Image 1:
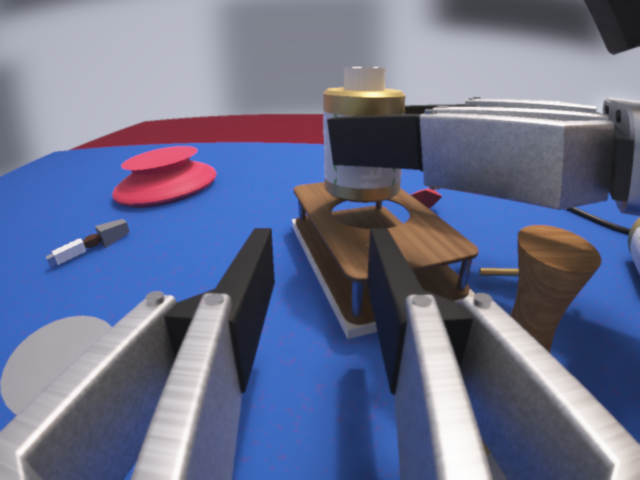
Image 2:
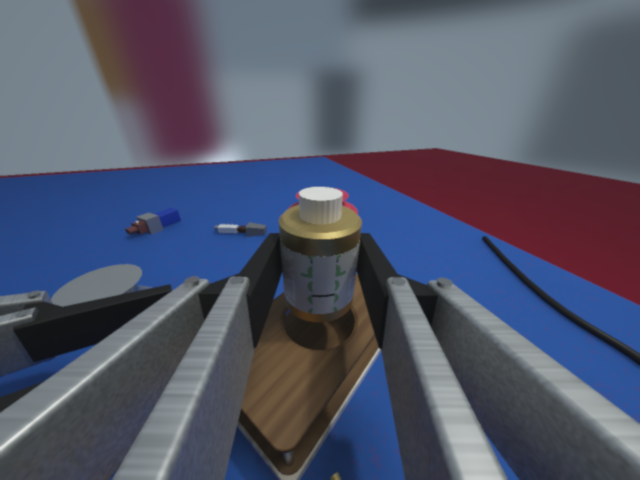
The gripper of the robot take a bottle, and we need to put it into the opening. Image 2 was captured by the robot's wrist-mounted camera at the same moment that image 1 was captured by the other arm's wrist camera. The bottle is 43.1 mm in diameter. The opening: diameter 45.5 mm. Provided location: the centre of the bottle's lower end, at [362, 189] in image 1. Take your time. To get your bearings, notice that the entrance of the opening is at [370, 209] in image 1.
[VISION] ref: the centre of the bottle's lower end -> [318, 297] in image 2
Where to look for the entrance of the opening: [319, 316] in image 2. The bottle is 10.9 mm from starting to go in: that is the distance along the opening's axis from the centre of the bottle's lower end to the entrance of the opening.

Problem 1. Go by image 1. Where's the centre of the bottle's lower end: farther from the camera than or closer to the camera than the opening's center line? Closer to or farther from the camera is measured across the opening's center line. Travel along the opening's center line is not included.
Farther
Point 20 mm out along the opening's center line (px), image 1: [371, 176]
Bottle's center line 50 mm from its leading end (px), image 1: [364, 102]
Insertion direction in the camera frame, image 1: [0.03, 0.87, 0.48]
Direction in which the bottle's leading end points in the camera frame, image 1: [0.02, 0.88, 0.47]
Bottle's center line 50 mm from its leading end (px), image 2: [320, 227]
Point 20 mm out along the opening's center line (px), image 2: [319, 293]
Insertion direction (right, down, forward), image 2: [0.00, 0.87, 0.49]
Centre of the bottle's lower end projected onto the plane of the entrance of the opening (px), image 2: [318, 310]
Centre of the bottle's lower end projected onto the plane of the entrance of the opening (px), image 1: [361, 207]
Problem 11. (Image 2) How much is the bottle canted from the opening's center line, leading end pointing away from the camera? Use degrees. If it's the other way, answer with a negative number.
0
